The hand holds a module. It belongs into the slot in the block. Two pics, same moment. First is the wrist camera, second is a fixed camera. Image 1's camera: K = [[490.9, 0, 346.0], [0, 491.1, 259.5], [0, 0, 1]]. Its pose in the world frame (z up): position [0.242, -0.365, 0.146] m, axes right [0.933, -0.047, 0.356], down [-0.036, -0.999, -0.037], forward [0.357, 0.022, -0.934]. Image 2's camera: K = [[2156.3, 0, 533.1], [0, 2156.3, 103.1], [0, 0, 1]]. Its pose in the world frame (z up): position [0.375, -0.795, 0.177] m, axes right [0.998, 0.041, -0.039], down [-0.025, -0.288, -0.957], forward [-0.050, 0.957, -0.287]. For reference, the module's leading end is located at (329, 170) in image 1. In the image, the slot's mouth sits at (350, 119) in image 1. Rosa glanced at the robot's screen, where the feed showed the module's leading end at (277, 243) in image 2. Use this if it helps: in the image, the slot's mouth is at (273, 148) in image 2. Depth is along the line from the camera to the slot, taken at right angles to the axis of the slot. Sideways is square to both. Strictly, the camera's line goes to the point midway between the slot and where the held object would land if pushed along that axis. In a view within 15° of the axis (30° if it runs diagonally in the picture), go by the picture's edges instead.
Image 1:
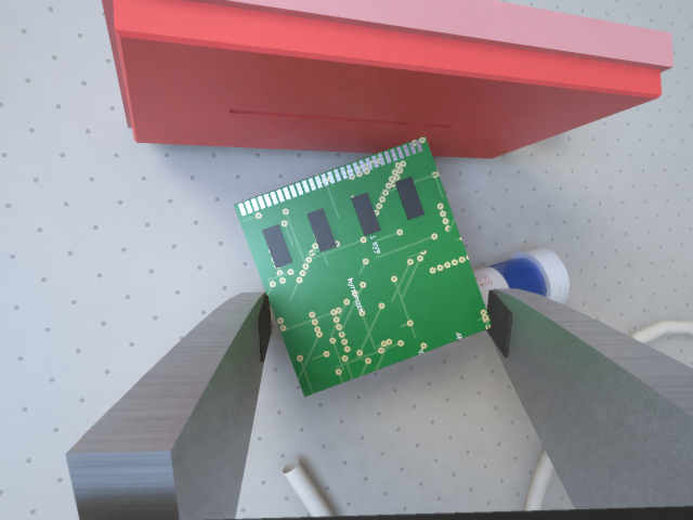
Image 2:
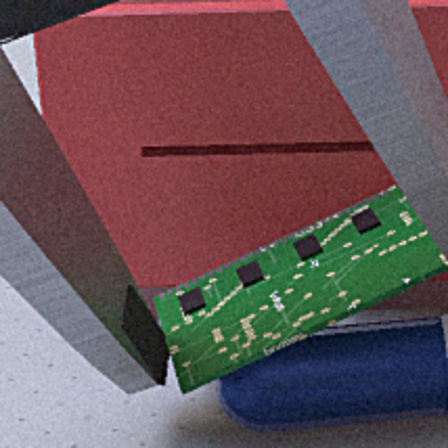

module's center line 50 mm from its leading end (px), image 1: (386, 326)
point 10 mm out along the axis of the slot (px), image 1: (351, 157)
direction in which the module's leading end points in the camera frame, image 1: [-0.34, -0.94, -0.03]
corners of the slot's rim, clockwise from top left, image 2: (141, 146), (406, 140), (406, 150), (142, 157)
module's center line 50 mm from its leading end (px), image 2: (311, 309)
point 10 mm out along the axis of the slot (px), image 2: (266, 162)
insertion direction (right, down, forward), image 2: [0.04, -0.29, 0.96]
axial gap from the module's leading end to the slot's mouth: 9.2 mm
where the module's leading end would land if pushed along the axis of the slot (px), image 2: (283, 229)
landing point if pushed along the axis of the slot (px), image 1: (328, 140)
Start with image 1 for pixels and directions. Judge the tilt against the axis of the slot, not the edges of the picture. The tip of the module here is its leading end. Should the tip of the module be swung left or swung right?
It should be swung right.
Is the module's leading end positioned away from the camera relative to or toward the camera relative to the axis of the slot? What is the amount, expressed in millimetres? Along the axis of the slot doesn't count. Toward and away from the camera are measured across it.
away, 18.8 mm
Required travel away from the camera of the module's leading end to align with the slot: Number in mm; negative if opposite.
-18.8
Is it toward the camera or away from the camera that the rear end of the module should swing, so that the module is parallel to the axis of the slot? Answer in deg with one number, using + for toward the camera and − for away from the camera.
3.2
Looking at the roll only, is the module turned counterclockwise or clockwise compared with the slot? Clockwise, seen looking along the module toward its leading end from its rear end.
counterclockwise
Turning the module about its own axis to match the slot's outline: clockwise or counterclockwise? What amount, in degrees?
clockwise, 19.1°
